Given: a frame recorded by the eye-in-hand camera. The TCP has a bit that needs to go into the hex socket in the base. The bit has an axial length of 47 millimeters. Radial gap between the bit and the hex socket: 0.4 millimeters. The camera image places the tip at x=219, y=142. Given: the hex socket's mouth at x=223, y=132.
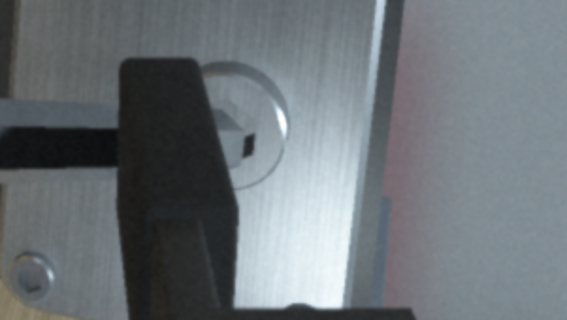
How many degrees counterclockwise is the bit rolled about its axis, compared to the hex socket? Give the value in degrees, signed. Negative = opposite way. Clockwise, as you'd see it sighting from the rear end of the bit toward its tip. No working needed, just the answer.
3
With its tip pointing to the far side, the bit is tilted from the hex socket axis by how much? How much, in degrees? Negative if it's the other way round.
7
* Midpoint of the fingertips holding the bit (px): x=33, y=137
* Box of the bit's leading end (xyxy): [196, 115, 242, 170]
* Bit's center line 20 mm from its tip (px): x=125, y=142
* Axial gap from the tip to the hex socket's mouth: 3.7 mm
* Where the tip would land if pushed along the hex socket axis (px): x=223, y=133
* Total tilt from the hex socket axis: 28 degrees
